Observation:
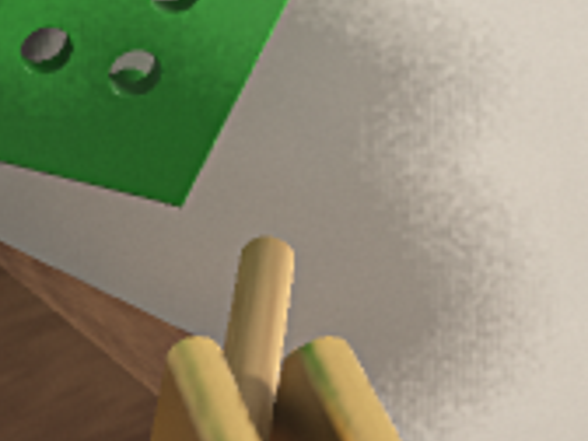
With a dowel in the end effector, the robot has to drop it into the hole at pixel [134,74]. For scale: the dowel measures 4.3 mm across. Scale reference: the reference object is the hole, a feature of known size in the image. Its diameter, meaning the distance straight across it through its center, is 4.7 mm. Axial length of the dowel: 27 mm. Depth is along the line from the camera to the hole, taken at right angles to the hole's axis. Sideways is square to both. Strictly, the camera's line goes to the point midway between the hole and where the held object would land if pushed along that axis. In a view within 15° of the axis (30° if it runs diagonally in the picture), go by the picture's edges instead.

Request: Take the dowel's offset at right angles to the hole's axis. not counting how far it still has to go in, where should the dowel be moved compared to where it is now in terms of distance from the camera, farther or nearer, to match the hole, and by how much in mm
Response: nearer, 7 mm
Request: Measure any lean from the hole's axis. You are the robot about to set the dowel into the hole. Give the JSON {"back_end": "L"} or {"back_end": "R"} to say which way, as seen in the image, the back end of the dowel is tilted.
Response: {"back_end": "L"}
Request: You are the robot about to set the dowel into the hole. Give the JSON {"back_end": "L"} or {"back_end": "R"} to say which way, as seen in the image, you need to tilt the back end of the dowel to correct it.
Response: {"back_end": "R"}
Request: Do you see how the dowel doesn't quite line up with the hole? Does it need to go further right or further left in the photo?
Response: It needs to go further left.
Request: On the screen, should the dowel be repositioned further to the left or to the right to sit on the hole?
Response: It should be repositioned further to the left.
